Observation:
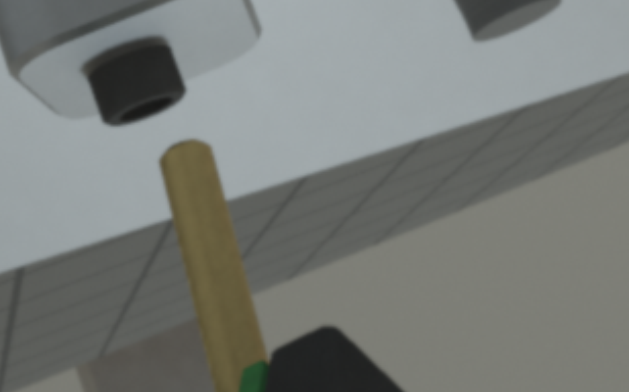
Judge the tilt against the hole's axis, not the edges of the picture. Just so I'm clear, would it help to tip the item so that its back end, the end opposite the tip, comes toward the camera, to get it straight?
No
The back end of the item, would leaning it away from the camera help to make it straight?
Yes
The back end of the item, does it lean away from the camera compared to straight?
No
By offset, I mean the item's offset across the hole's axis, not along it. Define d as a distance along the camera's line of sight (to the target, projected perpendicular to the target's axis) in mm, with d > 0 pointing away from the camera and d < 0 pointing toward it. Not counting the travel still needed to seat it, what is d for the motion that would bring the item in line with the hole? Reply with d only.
10
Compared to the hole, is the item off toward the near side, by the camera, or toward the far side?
Toward the near side, 10 mm.
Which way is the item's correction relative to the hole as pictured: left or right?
Left
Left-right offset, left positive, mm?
-2 mm
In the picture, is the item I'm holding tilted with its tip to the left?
No
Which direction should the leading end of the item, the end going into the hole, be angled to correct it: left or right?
left
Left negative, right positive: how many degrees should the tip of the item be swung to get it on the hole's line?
-5°
